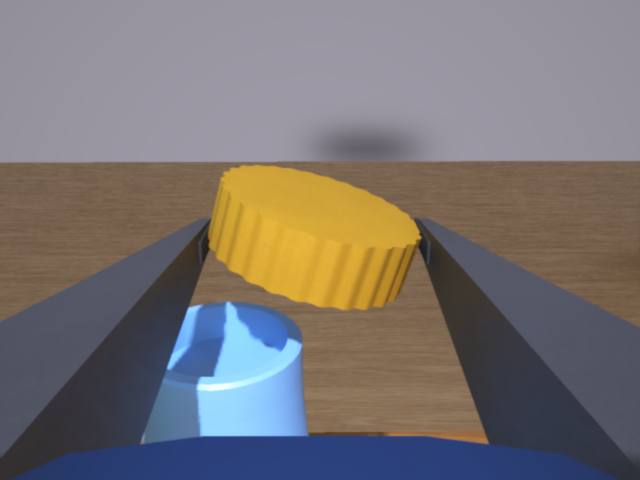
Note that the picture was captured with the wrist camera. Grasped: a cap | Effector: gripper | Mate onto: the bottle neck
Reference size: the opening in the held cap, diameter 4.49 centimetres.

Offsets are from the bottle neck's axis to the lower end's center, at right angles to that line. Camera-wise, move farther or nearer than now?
Nearer
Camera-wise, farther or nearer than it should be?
Farther
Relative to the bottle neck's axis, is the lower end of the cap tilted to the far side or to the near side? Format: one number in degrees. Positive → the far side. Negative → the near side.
+2
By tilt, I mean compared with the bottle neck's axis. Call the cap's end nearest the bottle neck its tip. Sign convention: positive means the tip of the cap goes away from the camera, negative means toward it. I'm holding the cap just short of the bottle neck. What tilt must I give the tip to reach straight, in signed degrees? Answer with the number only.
-2
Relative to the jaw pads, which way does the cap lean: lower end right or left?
Left
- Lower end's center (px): [306, 256]
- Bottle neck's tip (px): [220, 337]
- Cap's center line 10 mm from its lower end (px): [317, 221]
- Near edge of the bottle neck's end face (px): [215, 384]
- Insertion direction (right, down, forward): [0.00, 0.94, 0.35]
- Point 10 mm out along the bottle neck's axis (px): [218, 303]
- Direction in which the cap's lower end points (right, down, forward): [-0.27, 0.90, 0.34]
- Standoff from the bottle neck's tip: 21.5 mm
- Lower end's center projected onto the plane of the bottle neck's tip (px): [306, 330]
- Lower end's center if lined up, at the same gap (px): [215, 262]
